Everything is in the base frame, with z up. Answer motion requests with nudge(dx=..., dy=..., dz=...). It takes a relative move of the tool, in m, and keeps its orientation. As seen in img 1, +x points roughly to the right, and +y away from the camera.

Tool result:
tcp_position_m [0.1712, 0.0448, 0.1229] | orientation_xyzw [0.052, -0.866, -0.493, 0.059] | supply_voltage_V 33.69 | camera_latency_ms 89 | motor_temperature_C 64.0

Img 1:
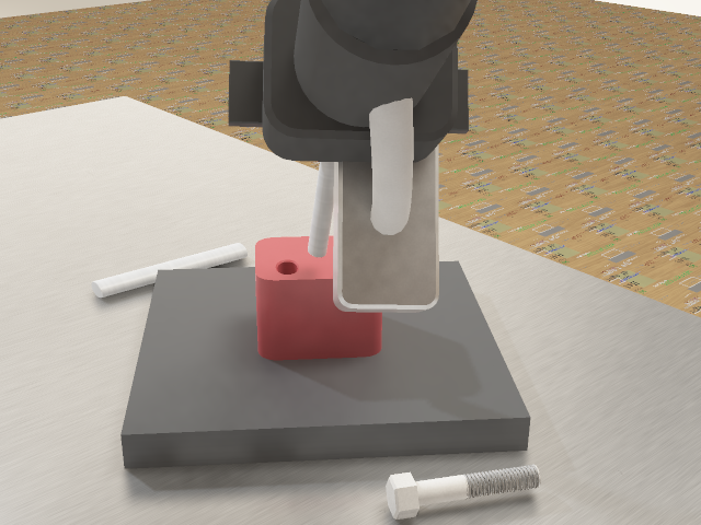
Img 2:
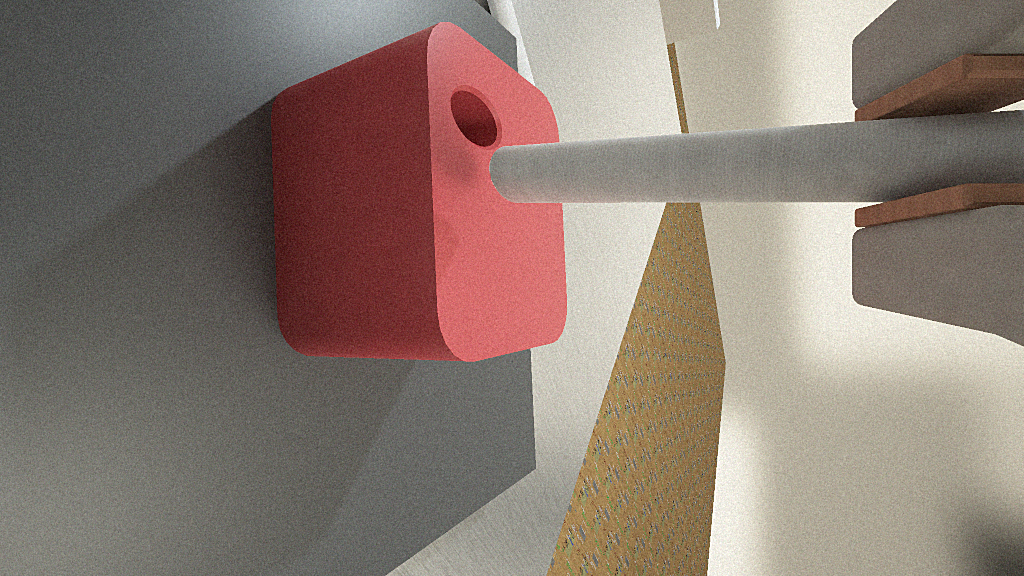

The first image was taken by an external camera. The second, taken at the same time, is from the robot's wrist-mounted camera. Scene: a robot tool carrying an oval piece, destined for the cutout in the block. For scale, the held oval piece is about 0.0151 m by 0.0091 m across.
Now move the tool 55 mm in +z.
nudge(dx=0.0000, dy=0.0000, dz=0.0550)
